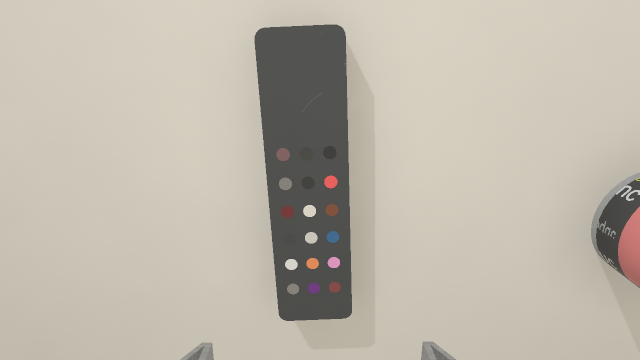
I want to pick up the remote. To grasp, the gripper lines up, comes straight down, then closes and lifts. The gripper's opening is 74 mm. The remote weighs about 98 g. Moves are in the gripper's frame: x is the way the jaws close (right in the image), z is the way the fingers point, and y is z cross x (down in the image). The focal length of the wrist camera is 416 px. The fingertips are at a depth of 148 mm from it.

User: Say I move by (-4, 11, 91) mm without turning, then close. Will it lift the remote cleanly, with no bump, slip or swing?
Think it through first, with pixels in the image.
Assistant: Open fingertips: (245, 255) and (375, 255)
Their height above the table: 14 mm
Way in: clear.
The fingers overlap it by 4 mm from their tips.
Width at the pads: 43 mm
Once gripped, the pads press on it head-on.
Weight: about 98 g
Center of mass: (308, 184), 42 mm horizontally from the middle of where it's gripped
The pads can hold that.
Answer: Yes

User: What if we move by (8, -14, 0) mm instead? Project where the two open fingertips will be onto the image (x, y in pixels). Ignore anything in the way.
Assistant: (234, 320) and (449, 319)

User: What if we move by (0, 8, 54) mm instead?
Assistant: (241, 288) and (393, 287)

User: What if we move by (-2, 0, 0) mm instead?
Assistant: (207, 353) and (416, 352)

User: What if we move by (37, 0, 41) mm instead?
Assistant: (318, 287) and (482, 287)
